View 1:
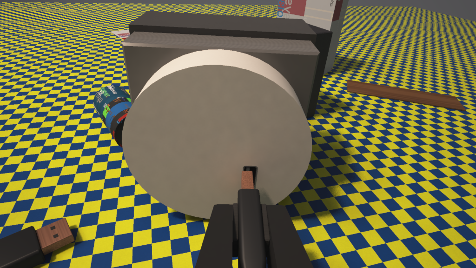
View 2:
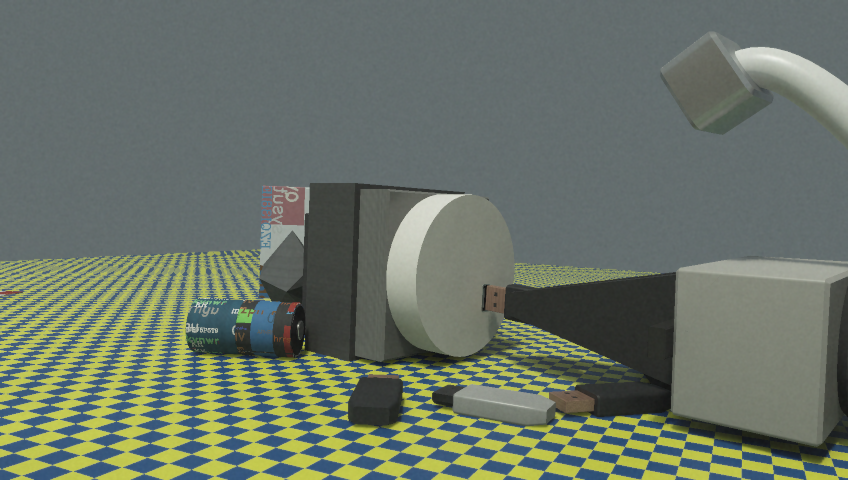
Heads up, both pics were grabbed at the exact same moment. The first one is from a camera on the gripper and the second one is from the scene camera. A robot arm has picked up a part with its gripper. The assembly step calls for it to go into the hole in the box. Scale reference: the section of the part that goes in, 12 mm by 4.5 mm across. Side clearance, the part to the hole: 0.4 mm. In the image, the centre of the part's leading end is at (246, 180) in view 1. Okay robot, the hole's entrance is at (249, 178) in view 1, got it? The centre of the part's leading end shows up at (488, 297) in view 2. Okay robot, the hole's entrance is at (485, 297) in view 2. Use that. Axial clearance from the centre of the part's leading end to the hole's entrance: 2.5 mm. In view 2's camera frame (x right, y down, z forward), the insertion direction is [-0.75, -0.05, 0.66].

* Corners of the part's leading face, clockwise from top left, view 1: (241, 170), (252, 170), (250, 190), (240, 190)
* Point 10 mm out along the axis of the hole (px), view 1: (250, 194)
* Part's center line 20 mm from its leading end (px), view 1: (248, 219)
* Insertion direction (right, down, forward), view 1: [0.00, -0.54, 0.84]
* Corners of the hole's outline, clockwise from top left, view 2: (483, 285), (489, 284), (488, 310), (482, 311)
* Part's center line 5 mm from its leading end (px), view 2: (496, 299)
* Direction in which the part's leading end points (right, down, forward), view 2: [-0.76, -0.10, 0.64]
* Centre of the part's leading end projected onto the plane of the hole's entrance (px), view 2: (484, 296)
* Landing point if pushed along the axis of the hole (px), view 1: (246, 176)
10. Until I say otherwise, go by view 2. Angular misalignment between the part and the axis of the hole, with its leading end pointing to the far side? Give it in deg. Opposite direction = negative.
-1
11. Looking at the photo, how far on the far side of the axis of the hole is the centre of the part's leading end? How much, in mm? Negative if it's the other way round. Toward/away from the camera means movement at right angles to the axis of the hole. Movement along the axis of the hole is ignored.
-1.5
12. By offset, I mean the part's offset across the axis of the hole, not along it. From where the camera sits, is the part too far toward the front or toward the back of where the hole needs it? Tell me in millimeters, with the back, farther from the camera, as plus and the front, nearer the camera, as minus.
-1.5 mm
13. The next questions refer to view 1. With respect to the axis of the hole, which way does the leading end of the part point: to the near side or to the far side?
Near side
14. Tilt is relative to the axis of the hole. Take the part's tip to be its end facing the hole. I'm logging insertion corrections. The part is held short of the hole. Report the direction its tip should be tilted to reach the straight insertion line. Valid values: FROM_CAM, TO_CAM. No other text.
FROM_CAM
